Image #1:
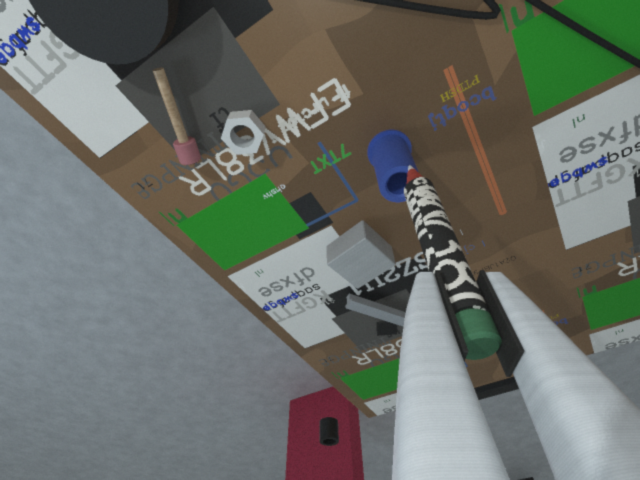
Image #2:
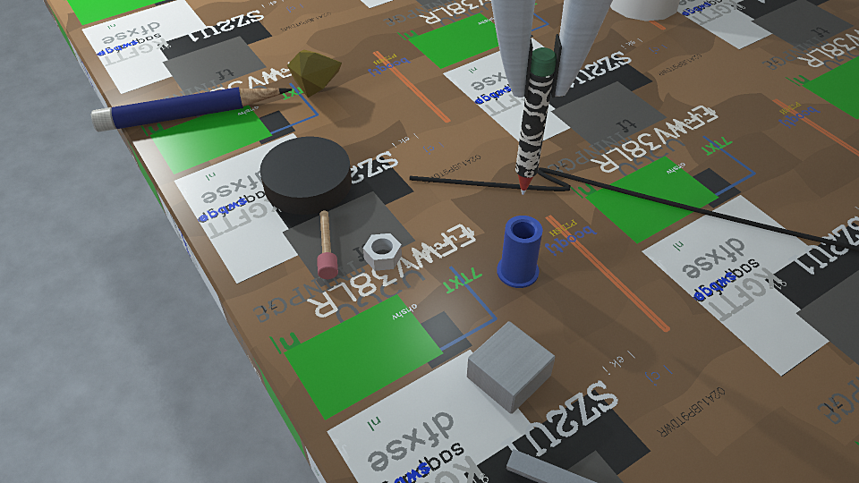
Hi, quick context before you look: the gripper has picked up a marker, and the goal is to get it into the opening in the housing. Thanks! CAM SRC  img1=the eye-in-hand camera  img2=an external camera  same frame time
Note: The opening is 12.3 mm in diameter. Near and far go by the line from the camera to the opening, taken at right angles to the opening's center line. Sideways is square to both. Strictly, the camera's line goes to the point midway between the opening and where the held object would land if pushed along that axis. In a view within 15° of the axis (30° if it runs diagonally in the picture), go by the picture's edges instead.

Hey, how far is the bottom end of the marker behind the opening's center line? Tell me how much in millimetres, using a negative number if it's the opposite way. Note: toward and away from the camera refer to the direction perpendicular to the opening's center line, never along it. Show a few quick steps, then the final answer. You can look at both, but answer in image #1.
Image #1: leading end at (409, 166), opening at (400, 184)
Image #2: leading end at (522, 194), opening at (523, 228)
Let g be the gap along the axis, d the offset away from image #1's camera, and s the offset to the right in image #1
s ≈ 6.6 mm
In image #1 it looks -6.1 mm out along the axis: 0.54 g + 0.84 d - 0.03 s = -6.1
In image #2 it looks 18.7 mm out along the axis: 0.68 g - 0.59 d + 0.44 s = 18.7
Solving: g = 11.0 mm, d = -14.1 mm
So: -14.1
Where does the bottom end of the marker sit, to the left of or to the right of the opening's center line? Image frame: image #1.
Right
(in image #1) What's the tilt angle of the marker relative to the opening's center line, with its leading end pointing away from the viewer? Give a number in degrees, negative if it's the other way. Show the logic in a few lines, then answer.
If it were straight, the marker would be seen about 31° from end-on
It's seen about 32° from end-on
Its rear end leans 32 - 31 = 1° away from the viewer, so its leading end points toward the viewer
So: -1
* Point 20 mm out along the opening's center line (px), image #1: (407, 208)
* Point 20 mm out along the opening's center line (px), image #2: (527, 203)
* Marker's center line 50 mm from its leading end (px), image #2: (533, 123)
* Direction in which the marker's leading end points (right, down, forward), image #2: [0.00, 0.65, 0.76]
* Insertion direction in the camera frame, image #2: [0.00, 0.66, 0.75]
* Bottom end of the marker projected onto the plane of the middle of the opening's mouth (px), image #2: (521, 208)
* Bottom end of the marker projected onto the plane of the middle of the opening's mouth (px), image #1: (405, 154)
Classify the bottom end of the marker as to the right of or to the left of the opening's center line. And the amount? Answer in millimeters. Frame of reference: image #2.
Left, 3.1 mm
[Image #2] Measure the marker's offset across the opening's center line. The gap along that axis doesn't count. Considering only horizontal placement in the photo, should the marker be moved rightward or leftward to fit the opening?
It should be moved rightward.
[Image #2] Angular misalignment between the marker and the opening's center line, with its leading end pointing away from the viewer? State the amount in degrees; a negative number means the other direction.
+1
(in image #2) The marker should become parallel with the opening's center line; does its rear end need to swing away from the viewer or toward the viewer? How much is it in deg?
Away, 1 degree
